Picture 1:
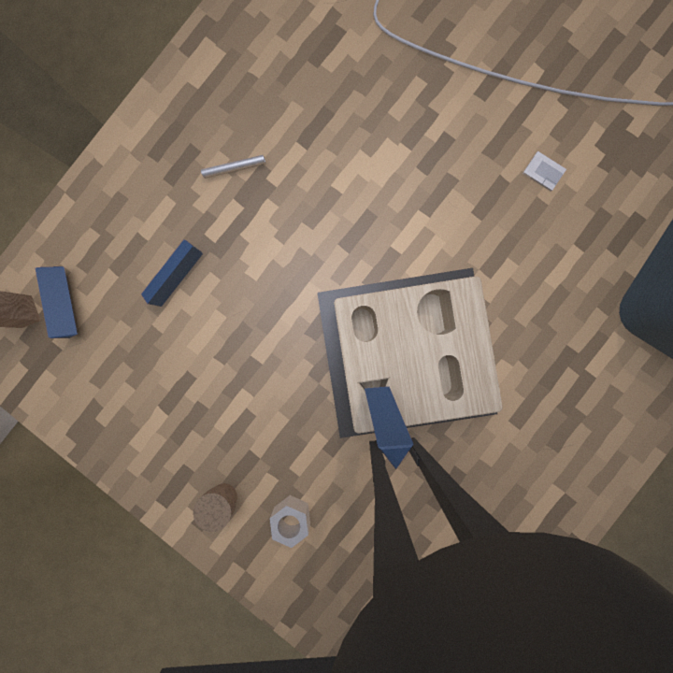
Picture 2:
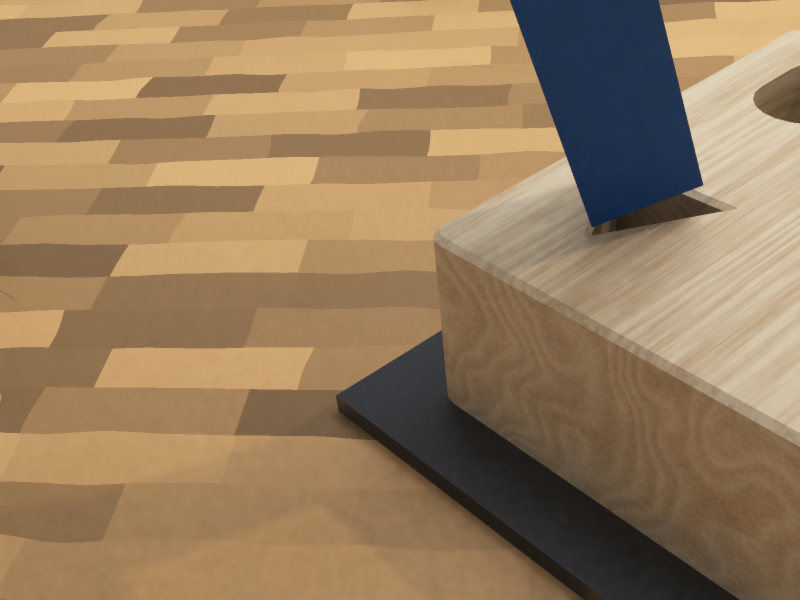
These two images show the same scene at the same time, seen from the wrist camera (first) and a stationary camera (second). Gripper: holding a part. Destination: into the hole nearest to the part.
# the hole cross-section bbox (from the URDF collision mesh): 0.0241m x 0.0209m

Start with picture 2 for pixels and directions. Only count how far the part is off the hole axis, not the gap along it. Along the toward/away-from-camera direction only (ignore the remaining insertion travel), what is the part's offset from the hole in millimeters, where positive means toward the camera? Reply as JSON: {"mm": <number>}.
{"mm": 2.0}
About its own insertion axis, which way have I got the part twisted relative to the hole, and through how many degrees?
Clockwise, through 4 degrees.
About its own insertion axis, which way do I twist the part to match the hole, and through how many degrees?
Counterclockwise, through 4 degrees.
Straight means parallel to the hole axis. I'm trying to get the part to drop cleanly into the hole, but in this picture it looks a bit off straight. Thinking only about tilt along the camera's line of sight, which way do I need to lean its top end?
Away from the camera
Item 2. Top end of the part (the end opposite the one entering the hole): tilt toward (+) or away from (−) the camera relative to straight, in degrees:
15°
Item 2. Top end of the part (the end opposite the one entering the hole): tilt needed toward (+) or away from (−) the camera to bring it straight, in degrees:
-15°
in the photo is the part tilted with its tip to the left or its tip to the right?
right
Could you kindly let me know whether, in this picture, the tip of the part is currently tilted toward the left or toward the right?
The tip is tilted toward the right.
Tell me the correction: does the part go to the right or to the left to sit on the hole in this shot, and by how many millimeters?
To the right, 1.1 millimeters
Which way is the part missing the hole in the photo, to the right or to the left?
It's missing it to the left.
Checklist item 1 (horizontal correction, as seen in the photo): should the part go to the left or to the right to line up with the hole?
Right
